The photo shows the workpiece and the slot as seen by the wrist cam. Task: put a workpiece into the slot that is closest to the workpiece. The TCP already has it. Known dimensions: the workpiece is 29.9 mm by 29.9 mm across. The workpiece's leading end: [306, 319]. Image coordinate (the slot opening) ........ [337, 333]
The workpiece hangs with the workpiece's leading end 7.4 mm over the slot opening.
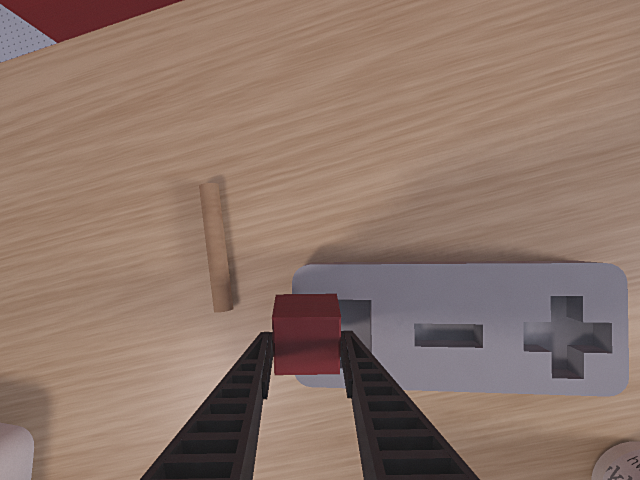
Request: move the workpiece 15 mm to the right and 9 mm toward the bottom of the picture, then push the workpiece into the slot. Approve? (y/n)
No. Swing the workpiece's back end 6.5° to the left and 18.4° toward the top of the picture, pivoting on its leading end. Then make that move, and push it straight in.
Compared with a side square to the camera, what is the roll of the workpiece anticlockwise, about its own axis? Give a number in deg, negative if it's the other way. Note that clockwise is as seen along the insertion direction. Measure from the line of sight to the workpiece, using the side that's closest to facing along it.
0.0
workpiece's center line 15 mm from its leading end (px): [306, 336]
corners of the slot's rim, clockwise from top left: [302, 299], [371, 299], [372, 369], [303, 367]
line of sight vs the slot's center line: 14.8°
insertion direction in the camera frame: [0.11, 0.00, 0.99]
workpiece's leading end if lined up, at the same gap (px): [336, 337]
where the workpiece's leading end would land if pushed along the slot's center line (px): [308, 316]
